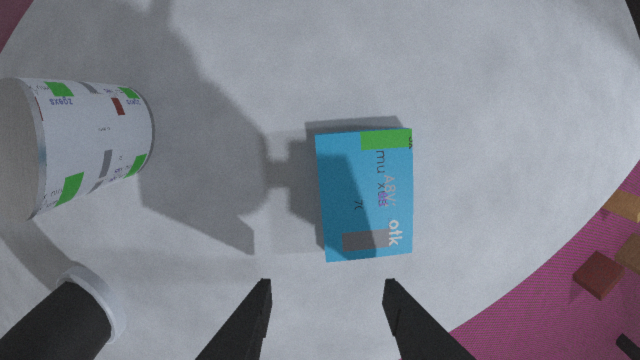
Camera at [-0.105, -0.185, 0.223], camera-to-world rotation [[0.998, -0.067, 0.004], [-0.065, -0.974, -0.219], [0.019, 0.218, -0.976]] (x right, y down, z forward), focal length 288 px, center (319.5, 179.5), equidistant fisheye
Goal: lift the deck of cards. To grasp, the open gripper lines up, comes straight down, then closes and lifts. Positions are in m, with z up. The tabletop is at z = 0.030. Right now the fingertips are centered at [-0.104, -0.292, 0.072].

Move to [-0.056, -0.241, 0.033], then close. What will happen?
A finger hits the deck of cards on the way in.
